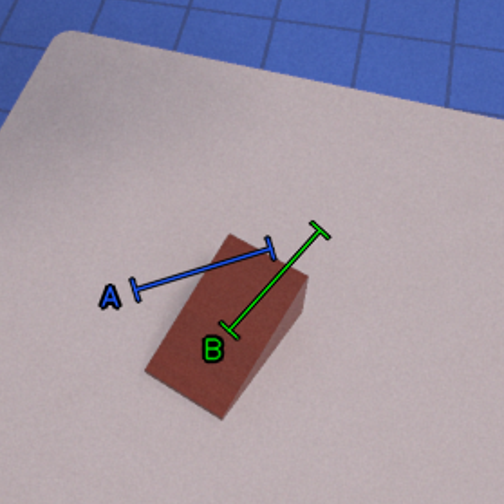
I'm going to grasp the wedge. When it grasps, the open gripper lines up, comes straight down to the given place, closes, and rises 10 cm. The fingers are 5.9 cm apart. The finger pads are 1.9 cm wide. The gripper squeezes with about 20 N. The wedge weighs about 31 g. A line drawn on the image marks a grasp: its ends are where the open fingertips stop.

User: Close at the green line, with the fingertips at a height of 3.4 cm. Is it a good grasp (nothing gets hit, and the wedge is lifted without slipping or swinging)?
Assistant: No
